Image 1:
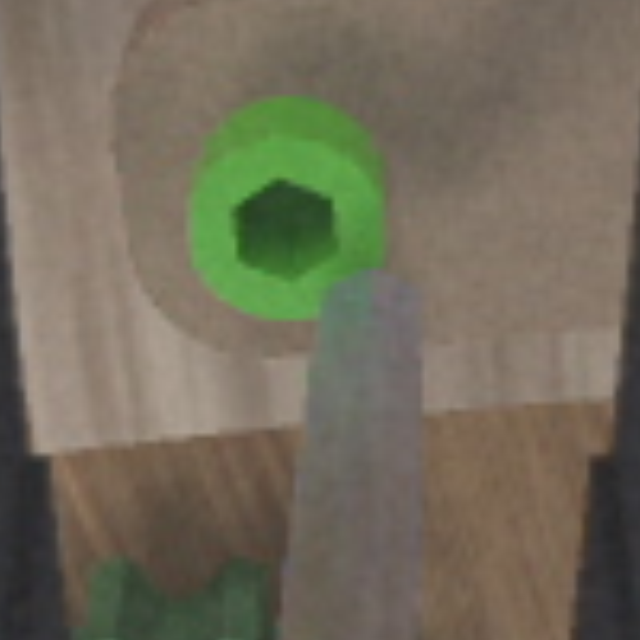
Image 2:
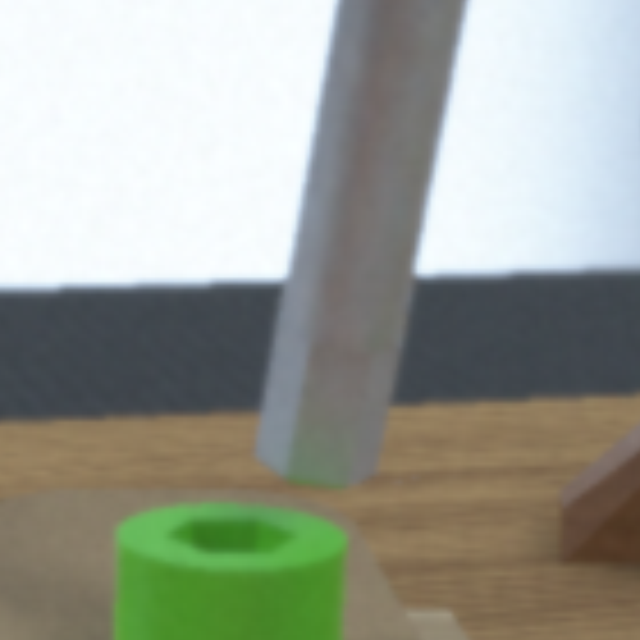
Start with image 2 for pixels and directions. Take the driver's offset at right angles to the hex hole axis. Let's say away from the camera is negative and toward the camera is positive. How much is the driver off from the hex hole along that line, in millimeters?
-6.7 mm

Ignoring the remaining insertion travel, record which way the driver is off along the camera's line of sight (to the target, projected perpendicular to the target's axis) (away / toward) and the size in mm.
Away, 6.7 mm

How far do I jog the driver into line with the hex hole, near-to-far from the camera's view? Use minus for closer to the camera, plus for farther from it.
-6.7 mm

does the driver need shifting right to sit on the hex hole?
no

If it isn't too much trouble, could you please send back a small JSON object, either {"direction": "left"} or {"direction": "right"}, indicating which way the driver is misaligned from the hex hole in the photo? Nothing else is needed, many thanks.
{"direction": "right"}

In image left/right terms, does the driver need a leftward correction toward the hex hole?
Yes

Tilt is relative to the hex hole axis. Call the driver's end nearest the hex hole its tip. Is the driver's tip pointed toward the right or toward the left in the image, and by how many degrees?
Toward the left, 8°

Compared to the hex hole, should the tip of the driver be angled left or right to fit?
Right.

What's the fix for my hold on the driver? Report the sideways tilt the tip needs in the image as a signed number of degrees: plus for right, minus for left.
8°

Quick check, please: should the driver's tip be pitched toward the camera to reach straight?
Yes
